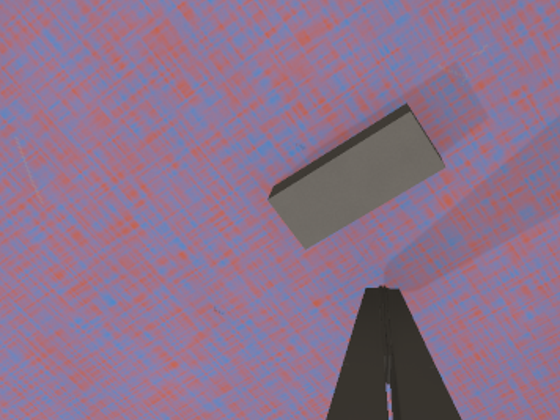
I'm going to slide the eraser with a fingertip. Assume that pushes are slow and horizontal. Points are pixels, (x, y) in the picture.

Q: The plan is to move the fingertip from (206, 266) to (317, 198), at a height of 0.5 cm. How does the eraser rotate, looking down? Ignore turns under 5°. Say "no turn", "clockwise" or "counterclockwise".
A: no turn

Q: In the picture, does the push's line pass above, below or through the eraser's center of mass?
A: Through it

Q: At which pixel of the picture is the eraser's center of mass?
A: (355, 177)

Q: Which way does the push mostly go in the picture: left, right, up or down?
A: right
